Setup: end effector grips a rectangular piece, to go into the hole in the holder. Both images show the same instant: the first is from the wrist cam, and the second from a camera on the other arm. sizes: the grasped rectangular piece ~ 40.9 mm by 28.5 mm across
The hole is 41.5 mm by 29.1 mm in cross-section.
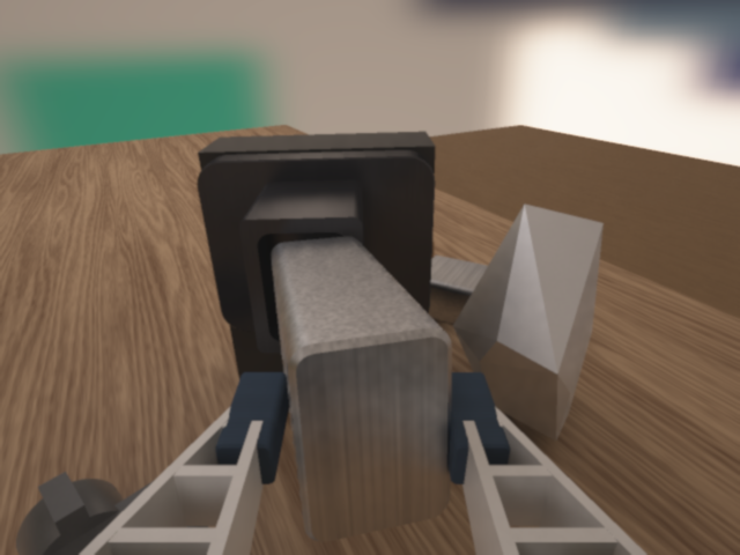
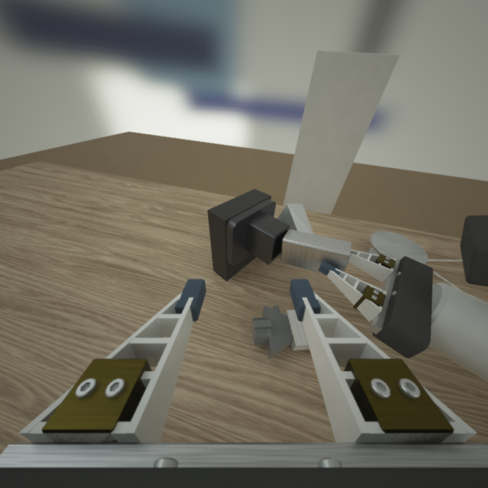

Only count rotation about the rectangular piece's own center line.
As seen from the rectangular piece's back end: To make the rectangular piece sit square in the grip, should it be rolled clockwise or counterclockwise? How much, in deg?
Clockwise, 3 degrees
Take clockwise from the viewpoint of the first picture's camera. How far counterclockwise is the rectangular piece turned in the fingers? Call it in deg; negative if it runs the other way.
3
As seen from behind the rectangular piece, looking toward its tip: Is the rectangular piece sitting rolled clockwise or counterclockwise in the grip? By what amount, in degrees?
Counterclockwise, 3 degrees
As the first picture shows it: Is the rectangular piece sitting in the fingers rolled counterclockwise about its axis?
Yes
